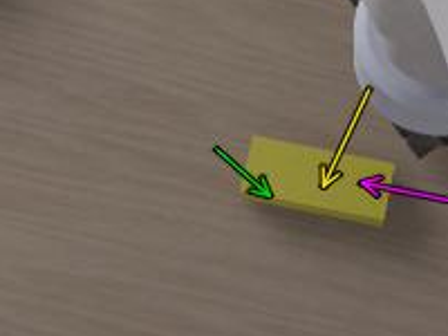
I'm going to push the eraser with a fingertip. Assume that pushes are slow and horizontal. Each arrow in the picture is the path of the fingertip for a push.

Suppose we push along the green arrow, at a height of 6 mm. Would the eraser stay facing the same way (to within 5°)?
No
